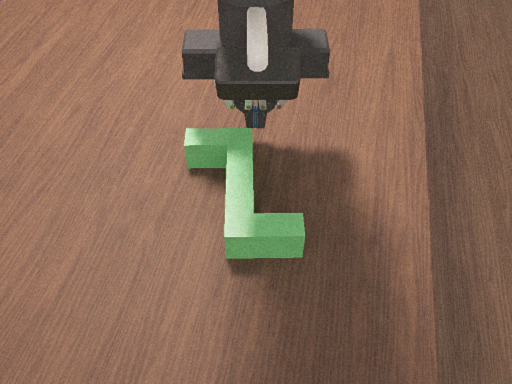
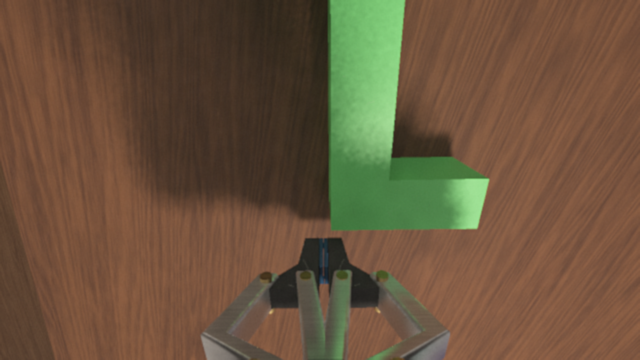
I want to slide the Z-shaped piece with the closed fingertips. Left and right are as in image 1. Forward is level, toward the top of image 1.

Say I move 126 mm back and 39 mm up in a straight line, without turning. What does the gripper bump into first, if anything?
The Z-shaped piece
